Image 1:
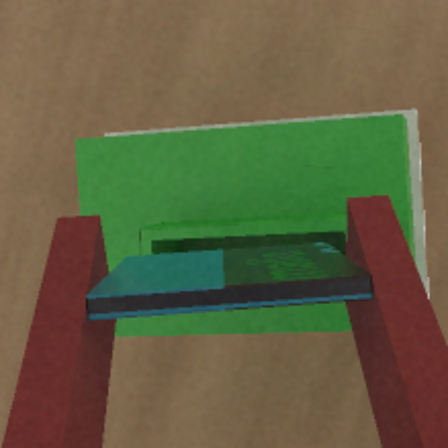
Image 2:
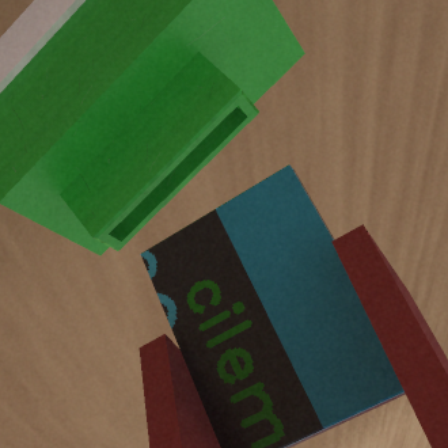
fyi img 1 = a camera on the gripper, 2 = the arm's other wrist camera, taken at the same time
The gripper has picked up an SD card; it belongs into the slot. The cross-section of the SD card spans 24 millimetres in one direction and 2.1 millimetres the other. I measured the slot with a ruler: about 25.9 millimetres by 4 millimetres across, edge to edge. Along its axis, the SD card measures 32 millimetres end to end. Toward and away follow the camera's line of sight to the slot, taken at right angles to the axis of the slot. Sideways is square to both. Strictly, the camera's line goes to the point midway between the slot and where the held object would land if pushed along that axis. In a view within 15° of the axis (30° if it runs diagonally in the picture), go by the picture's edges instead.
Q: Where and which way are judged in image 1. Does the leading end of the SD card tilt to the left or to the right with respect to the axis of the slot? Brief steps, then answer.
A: Leading end at [227, 257]
30 mm back along its center line: [230, 294]
If it were straight, that would be at [141, 294]
The difference has a component of 85.5 px to the right
At about 11.15 px/mm, that's 85.5 / 11.15 = 7.7 mm
Its rear end leans asin(7.7 / 30) = 15° that way, so its leading end points to the left
Final answer: Left
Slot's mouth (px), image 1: [246, 251]
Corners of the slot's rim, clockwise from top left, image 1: [151, 240], [344, 230], [346, 262], [153, 270]
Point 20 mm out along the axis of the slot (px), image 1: [204, 269]
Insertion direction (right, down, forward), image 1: [0.21, -0.03, 0.98]
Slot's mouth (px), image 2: [177, 176]
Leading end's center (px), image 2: [214, 212]
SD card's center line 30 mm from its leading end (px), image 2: [314, 415]
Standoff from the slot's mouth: 8.5 mm
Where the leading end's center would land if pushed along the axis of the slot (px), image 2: [179, 174]
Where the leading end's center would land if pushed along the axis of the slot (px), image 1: [244, 250]

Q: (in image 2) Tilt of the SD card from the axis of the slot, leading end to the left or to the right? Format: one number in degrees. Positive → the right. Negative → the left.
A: 15

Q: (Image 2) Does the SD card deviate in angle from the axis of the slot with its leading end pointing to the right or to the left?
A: Right
